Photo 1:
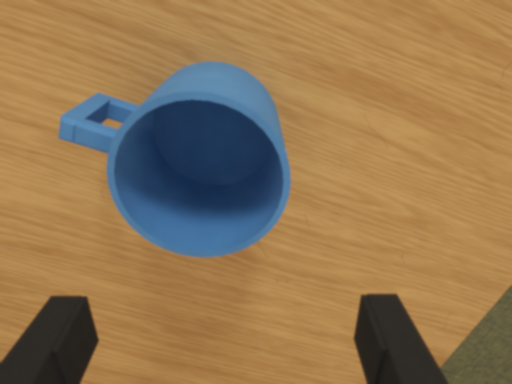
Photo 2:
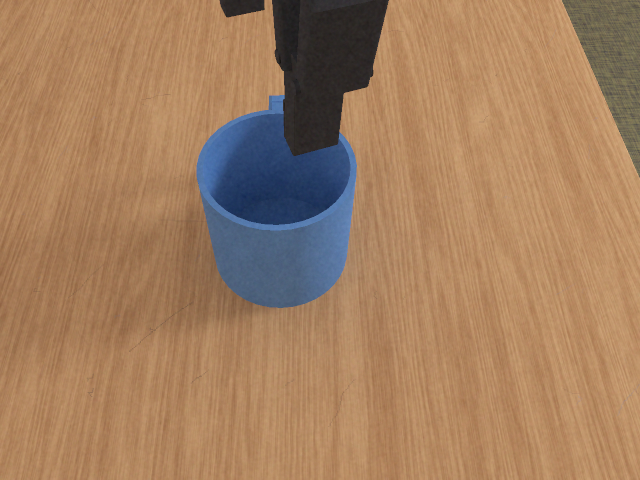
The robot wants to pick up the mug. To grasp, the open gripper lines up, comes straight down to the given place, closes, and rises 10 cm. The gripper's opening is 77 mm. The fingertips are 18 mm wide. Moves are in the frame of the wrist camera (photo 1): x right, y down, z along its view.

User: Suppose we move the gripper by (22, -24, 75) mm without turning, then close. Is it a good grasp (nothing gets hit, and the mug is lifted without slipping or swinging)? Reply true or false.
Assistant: false
